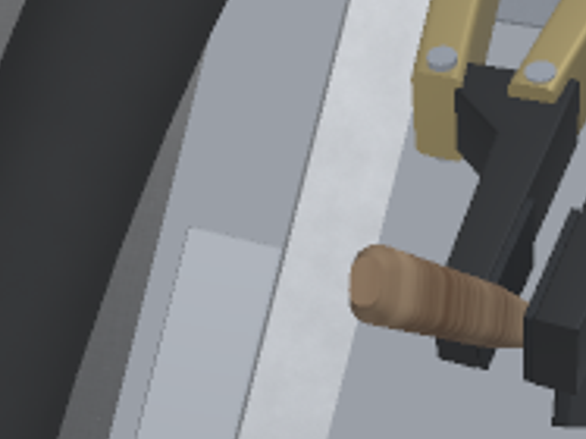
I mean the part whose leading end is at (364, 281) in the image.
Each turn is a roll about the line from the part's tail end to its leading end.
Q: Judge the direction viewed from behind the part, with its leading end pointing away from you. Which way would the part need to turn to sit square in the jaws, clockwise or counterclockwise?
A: Counterclockwise
